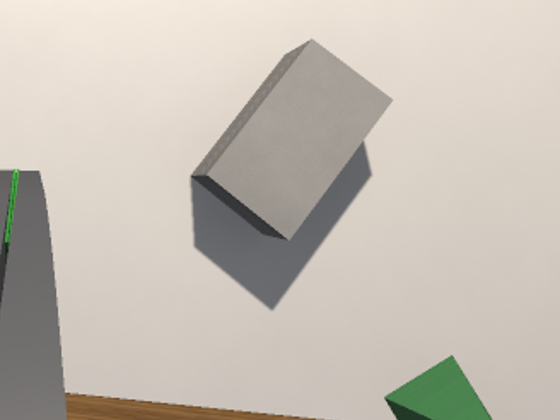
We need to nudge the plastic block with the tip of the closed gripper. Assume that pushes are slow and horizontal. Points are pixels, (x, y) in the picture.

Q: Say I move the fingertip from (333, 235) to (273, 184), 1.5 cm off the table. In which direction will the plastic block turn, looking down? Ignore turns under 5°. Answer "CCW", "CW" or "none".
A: CW
